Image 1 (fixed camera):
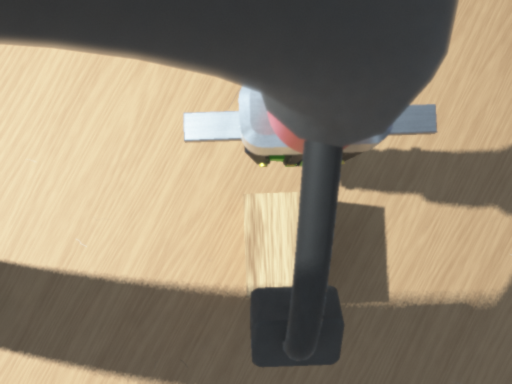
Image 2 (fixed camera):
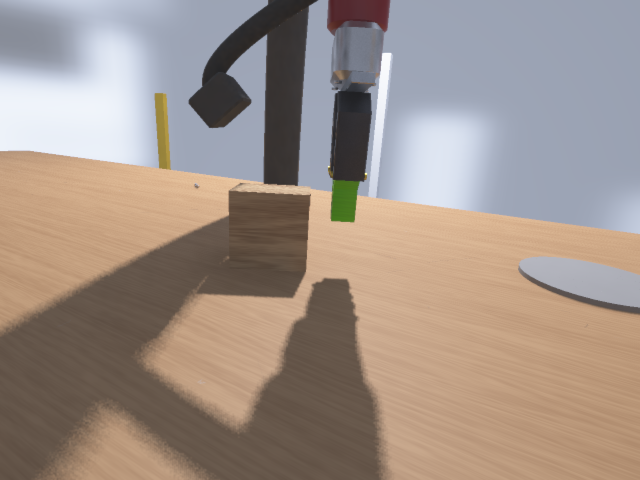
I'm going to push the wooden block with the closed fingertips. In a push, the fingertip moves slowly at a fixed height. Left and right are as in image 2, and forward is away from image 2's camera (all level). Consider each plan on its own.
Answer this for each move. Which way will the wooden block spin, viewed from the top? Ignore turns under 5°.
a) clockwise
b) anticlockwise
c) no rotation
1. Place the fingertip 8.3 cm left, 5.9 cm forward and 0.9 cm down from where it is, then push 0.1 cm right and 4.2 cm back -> b
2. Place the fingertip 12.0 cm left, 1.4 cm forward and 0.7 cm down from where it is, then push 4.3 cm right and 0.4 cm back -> c
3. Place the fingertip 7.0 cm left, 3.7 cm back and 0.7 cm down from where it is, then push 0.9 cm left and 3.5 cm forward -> a
